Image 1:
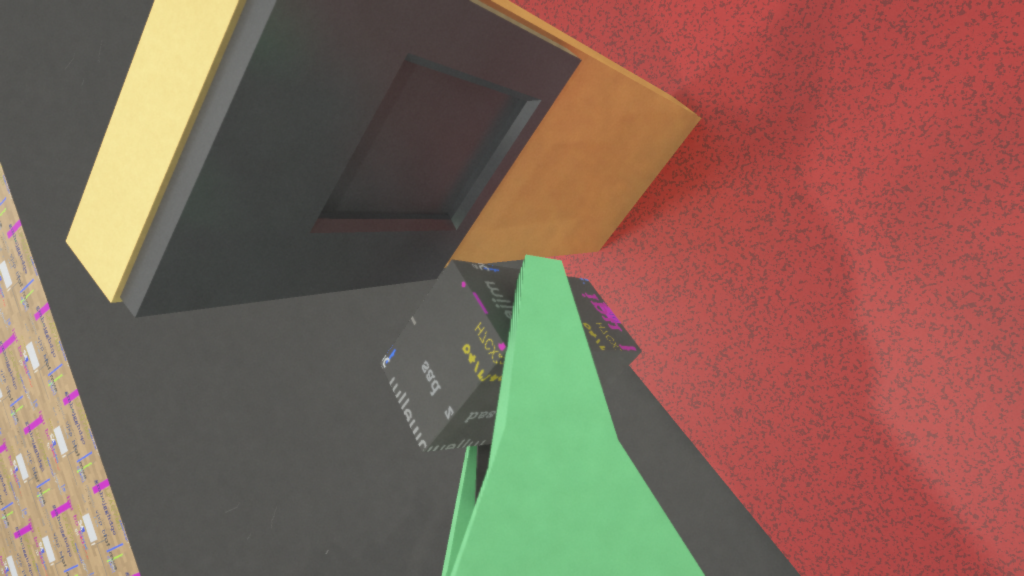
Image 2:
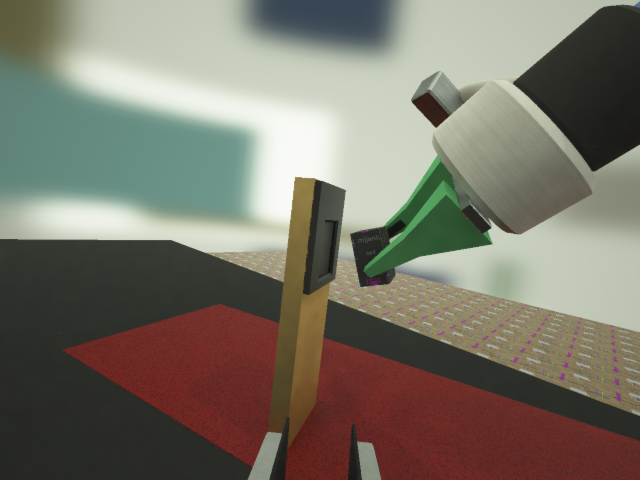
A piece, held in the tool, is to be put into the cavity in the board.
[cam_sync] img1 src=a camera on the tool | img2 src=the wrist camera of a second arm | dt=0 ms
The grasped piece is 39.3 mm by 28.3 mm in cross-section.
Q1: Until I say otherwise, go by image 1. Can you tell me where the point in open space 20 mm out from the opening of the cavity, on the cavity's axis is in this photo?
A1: [500, 218]

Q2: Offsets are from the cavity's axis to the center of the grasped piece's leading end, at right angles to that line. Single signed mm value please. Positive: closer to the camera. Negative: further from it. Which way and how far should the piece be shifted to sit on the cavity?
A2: 7.0

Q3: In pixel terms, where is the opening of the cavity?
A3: [437, 159]

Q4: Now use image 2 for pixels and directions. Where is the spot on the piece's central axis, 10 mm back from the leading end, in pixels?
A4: [372, 255]

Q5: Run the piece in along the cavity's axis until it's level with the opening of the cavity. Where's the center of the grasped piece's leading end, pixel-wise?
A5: [322, 251]

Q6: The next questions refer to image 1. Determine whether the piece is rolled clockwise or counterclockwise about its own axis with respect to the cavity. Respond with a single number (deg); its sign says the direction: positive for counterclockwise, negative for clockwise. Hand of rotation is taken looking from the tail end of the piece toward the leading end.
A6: 3

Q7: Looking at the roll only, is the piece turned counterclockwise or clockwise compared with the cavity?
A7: Counterclockwise

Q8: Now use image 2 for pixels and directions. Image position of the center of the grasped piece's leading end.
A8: [360, 257]

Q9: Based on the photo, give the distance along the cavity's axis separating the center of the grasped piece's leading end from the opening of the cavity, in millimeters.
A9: 30.8 mm

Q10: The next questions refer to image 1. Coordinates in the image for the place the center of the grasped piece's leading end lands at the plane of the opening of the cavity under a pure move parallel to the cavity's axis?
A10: [396, 225]

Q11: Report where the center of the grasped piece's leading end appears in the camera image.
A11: [488, 317]

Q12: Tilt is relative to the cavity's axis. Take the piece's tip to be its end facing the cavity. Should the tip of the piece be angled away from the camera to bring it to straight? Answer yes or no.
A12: no

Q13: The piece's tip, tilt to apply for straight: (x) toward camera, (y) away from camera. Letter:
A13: x

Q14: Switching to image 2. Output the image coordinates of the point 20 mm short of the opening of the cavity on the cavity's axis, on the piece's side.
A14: [351, 253]

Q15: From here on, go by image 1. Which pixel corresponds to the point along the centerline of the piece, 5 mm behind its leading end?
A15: [499, 335]

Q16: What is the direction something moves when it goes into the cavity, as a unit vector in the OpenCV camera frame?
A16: [-0.68, -0.66, 0.32]

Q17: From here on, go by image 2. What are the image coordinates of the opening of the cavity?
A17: [328, 249]

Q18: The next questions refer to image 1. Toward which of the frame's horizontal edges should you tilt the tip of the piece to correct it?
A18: Toward the bottom edge

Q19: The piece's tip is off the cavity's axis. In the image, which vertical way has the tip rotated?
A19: Up

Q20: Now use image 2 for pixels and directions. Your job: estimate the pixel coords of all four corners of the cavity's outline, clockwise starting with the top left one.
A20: [325, 222], [337, 222], [331, 273], [318, 279]

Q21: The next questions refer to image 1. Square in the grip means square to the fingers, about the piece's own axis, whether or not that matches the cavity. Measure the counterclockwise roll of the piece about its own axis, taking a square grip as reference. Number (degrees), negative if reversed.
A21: -23

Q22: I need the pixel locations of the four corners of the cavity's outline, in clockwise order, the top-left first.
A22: [409, 65], [533, 105], [456, 224], [321, 225]

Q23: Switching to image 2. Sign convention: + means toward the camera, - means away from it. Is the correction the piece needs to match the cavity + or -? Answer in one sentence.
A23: The correction is -.

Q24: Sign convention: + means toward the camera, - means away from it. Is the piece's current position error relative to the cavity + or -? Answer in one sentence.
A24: The error is +.
